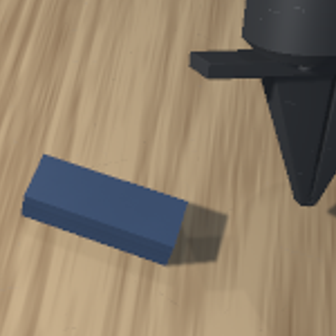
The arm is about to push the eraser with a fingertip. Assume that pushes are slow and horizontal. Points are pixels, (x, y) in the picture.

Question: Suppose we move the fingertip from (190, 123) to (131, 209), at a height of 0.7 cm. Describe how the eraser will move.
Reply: It slides, and turns clockwise by about 15° (seen from above).
